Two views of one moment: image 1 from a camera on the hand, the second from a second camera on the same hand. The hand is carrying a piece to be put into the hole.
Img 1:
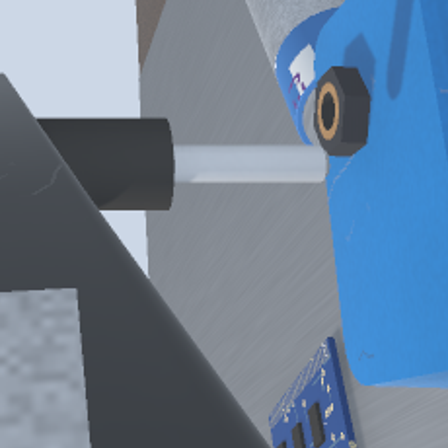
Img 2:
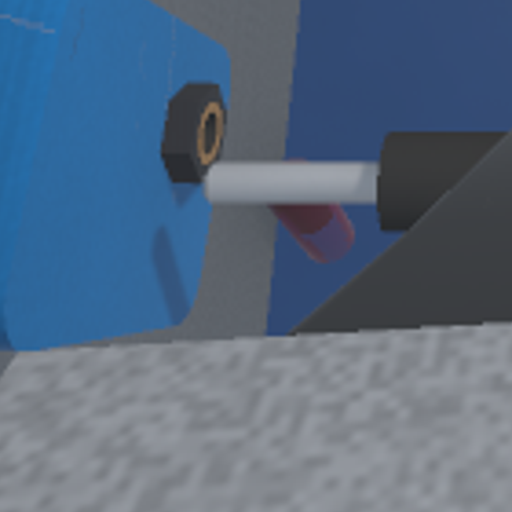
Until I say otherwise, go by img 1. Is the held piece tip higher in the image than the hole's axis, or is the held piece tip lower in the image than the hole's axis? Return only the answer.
lower

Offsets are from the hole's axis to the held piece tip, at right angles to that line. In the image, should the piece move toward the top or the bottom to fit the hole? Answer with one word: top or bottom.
top

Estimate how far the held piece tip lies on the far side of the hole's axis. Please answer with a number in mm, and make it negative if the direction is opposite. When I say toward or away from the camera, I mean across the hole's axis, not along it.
-8.2

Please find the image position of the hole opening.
(328, 111)

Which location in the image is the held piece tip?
(325, 163)

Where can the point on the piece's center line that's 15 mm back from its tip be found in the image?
(193, 163)

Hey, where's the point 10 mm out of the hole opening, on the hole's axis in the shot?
(248, 106)

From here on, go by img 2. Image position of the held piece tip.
(207, 183)

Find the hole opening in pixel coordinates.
(210, 133)

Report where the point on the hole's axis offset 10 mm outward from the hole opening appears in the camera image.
(302, 137)

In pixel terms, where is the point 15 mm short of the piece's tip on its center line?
(357, 182)

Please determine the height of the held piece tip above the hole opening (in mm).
3.4

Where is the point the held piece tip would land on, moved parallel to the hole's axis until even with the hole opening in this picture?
(173, 181)

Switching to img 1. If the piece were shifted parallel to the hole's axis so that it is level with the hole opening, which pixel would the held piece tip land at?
(354, 164)

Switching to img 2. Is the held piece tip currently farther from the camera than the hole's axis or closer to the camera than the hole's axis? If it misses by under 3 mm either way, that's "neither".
closer

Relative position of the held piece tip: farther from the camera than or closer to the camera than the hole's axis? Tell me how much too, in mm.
8.7 mm closer
